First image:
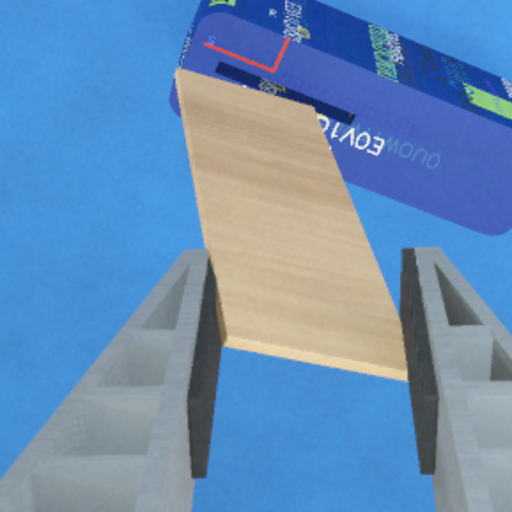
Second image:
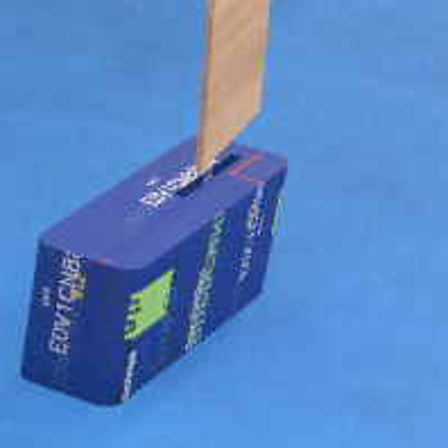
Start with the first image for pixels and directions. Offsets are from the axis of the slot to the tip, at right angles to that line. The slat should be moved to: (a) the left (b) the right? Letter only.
b
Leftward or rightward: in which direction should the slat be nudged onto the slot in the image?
Rightward
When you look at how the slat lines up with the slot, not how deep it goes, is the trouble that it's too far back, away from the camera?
No
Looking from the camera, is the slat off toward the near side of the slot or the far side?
Near side
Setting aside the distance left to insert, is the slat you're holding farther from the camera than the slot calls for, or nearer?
Nearer
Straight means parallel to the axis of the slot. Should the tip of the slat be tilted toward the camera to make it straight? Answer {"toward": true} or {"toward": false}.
{"toward": false}
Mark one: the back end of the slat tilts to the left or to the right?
right
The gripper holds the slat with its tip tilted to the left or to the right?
The tip is tilted to the left.
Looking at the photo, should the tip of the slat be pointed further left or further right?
It should be pointed further right.
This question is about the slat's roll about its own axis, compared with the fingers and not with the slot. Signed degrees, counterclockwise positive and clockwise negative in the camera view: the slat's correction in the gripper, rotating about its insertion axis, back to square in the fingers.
24°
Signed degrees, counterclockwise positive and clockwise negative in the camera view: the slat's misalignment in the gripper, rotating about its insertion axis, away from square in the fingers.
-24°
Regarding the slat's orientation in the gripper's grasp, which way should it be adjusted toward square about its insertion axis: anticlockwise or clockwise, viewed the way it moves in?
Anticlockwise
